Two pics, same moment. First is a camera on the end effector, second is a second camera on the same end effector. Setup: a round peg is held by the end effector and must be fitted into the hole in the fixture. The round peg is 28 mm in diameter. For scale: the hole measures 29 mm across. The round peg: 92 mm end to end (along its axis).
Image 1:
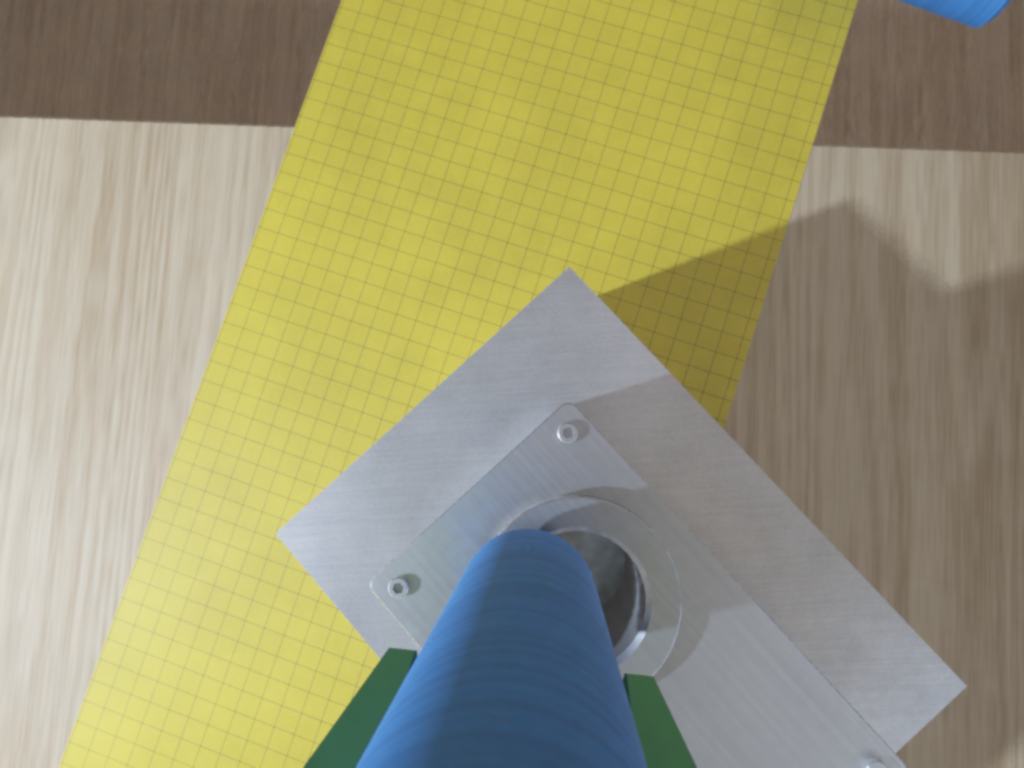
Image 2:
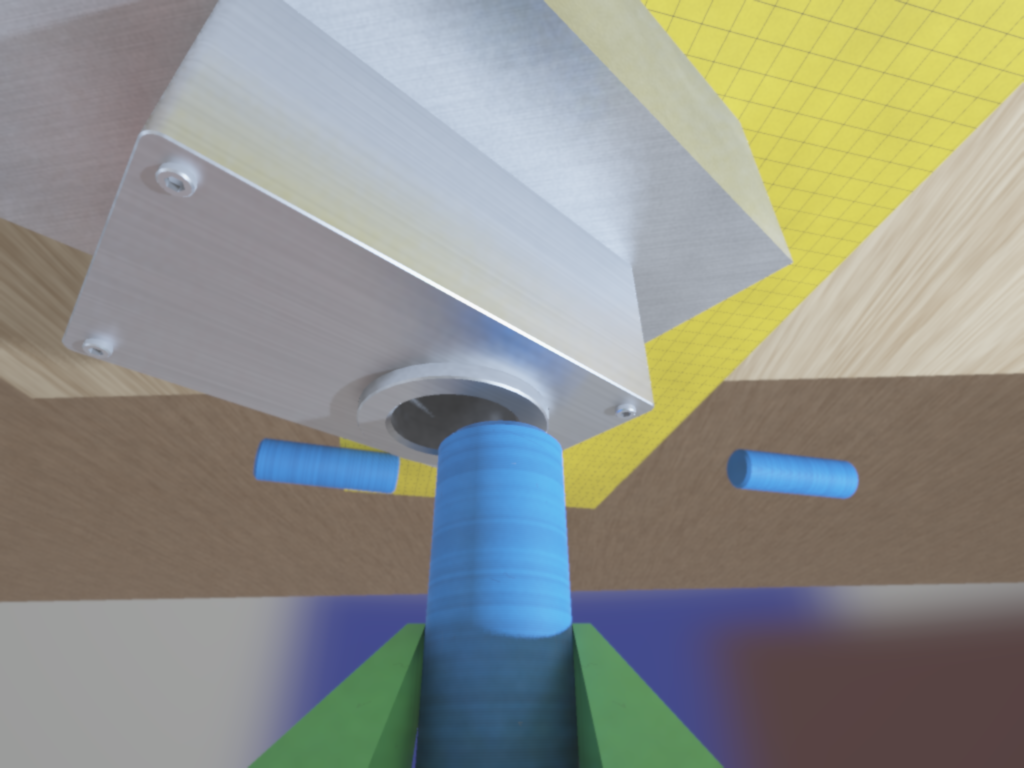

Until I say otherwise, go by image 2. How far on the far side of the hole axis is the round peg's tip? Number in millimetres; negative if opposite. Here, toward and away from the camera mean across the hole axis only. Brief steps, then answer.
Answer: Image 2: leading end at (500, 445), hole at (454, 428)
Image 1: leading end at (528, 595), hole at (578, 600)
Let g be the gap along the axis, d the offset away from image 2's camera, and s the offset to the right in image 2
s ≈ 10.8 mm
In image 2 it looks 3.3 mm out along the axis: 0.89 g + 0.46 d - 0.02 s = 3.3
In image 1 it looks -2.5 mm out along the axis: 0.3 g - 0.9 d - 0.31 s = -2.5
Solving: g = 3.8 mm, d = 0.3 mm
Answer: 0.3
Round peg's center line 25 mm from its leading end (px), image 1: (523, 642)
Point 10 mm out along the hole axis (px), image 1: (581, 617)
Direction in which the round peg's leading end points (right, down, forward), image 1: [0.05, 0.07, 1.00]
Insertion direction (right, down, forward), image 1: [0.05, 0.07, 1.00]
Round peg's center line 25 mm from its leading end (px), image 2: (499, 555)
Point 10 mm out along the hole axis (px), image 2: (451, 468)
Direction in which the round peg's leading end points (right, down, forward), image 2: [-0.01, -0.84, 0.54]
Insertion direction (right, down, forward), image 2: [-0.01, -0.84, 0.54]
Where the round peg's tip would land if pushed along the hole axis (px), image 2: (500, 430)
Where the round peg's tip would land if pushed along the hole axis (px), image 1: (529, 589)

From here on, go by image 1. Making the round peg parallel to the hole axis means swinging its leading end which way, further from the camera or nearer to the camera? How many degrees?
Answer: 0°
